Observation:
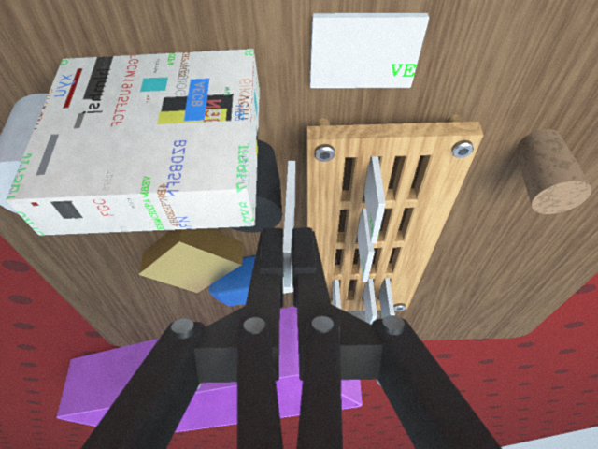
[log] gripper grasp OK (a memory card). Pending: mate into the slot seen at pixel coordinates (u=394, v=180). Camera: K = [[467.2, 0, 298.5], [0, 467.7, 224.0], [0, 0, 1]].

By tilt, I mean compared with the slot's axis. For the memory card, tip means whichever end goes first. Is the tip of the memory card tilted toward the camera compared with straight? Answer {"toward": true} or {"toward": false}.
{"toward": true}

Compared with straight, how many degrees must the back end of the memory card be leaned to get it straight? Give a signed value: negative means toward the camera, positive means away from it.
-2°

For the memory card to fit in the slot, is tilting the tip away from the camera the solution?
Yes

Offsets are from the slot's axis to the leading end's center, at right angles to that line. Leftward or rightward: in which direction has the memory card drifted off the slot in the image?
Leftward

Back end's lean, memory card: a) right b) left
b

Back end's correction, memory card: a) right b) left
a

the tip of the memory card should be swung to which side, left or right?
left

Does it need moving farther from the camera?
Yes.
